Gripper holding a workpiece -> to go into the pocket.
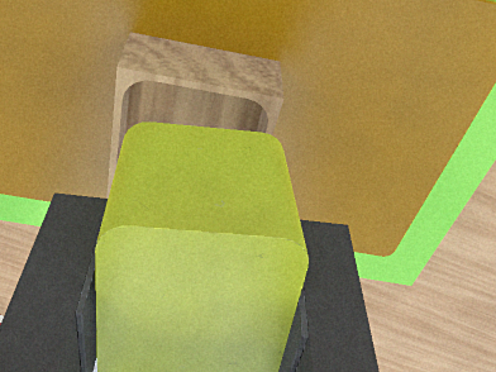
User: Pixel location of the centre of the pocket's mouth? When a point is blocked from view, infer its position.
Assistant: [185, 168]

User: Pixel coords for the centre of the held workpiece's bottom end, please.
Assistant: [196, 217]

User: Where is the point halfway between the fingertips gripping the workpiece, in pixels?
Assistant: [197, 249]

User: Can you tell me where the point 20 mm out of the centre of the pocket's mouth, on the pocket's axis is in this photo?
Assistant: [177, 225]

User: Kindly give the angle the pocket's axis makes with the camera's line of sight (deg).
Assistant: 39°

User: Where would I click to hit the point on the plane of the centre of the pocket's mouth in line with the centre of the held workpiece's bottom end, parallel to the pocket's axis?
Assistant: [202, 152]

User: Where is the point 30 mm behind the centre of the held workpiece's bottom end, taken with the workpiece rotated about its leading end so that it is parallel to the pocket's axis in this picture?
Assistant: [184, 340]

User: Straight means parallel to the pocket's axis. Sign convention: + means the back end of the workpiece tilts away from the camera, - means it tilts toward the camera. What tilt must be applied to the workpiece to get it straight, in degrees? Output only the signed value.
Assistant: +6

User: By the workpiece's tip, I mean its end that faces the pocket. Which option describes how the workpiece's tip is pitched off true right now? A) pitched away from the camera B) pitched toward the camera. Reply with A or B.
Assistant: A

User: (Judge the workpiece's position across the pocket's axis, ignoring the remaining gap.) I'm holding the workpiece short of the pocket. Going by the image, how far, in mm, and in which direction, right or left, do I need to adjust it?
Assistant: 3.8 mm, left

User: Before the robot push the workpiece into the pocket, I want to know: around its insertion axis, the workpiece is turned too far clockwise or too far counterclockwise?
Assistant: Too far counterclockwise

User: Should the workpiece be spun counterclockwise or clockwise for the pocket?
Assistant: Clockwise

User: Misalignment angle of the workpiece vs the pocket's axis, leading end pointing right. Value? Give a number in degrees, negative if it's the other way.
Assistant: -2

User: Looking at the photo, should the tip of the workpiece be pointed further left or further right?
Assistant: It should be pointed further right.

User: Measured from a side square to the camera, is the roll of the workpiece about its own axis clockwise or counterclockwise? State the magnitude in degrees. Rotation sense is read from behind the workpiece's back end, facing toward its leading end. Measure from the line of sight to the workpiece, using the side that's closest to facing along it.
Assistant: clockwise, 4°

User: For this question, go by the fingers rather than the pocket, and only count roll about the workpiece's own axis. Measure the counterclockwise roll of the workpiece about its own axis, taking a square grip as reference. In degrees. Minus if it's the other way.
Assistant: 0

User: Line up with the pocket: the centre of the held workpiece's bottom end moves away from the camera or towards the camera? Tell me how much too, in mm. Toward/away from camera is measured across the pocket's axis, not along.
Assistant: away, 5.6 mm

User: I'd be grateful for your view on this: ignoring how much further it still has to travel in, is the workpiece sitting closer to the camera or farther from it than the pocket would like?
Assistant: closer

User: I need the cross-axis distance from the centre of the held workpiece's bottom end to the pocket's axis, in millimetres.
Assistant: 6.7 mm
